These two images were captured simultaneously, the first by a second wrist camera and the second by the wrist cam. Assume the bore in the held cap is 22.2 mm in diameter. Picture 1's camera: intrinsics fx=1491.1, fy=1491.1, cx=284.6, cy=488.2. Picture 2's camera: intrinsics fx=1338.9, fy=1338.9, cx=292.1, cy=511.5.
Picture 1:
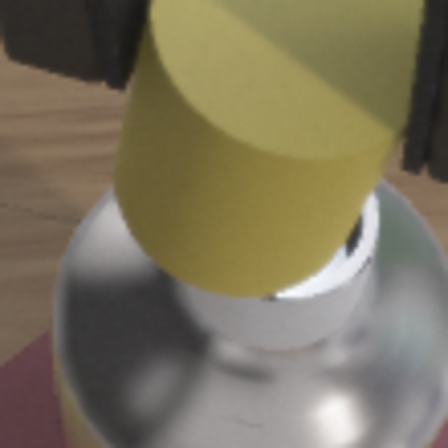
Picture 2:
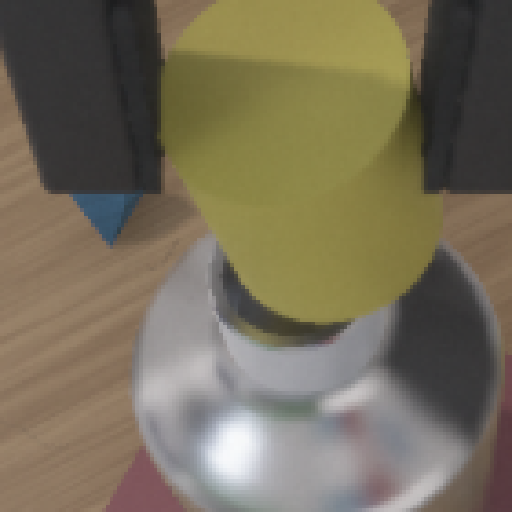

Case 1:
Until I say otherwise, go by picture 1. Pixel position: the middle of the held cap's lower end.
[234, 187]

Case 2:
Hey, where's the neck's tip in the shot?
[285, 212]

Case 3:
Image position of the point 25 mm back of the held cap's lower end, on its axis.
[290, 45]

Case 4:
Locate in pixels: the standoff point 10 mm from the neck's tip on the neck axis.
[296, 162]

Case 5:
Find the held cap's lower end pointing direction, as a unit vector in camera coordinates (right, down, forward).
[-0.23, 0.31, 0.92]

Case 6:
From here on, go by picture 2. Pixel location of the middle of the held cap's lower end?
[334, 223]

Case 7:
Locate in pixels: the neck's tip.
[293, 270]

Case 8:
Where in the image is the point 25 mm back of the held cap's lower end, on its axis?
[285, 102]

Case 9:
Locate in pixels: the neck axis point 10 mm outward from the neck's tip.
[284, 228]

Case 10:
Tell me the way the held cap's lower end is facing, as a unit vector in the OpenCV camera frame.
[0.22, 0.27, 0.94]

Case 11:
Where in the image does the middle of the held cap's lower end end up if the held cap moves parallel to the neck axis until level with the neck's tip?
[338, 248]

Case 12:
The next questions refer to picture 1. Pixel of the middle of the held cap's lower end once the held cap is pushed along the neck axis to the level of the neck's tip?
[230, 216]

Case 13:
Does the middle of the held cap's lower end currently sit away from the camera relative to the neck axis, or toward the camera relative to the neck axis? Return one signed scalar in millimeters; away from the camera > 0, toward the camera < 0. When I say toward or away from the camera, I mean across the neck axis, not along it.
-2

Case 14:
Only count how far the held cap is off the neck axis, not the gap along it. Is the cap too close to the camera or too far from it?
Too close

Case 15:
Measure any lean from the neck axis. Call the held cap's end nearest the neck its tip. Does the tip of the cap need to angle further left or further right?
Further right

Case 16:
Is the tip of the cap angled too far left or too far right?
Too far left

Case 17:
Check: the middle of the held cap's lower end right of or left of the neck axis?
Left

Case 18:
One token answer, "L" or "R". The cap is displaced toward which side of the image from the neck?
L
